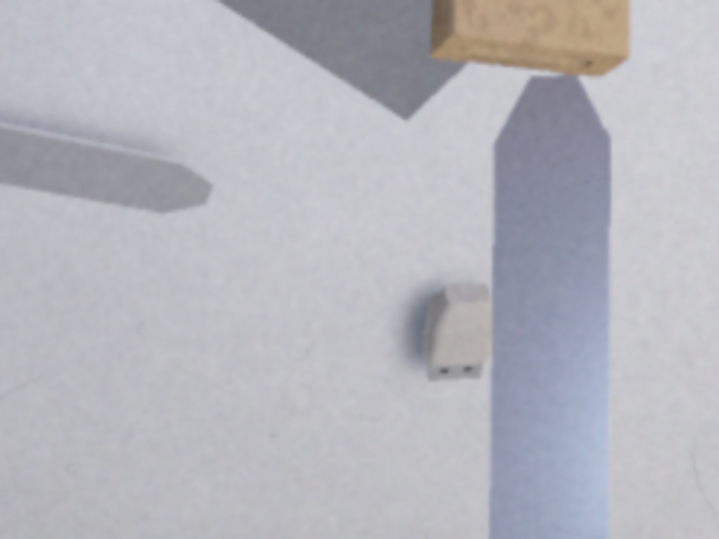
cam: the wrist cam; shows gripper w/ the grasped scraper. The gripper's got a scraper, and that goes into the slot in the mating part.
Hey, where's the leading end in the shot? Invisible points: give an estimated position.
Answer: (554, 76)
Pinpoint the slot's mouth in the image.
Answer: (530, 57)
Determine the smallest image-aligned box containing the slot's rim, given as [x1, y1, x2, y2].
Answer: [465, 46, 594, 67]
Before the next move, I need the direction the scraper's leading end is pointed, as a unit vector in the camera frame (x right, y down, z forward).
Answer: [0.01, -1.00, 0.04]
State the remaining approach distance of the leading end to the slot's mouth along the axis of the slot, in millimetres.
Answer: 2.5 mm
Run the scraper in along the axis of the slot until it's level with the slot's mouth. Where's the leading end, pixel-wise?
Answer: (554, 55)
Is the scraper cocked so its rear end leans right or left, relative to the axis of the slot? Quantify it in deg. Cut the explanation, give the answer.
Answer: 0°
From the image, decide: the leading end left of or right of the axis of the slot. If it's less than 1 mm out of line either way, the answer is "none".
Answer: right
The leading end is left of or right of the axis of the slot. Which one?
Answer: right
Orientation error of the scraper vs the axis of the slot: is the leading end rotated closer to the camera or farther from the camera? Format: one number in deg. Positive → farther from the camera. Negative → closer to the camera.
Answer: 0
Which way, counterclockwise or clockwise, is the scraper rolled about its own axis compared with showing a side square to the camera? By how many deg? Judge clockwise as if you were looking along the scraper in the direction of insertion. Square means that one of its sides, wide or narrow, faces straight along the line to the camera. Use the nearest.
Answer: 12° counterclockwise
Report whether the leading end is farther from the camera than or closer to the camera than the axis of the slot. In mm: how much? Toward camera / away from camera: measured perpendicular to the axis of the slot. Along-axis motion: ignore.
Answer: 1.1 mm closer
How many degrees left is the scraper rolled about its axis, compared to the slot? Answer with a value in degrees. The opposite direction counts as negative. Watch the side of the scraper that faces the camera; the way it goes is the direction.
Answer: 32
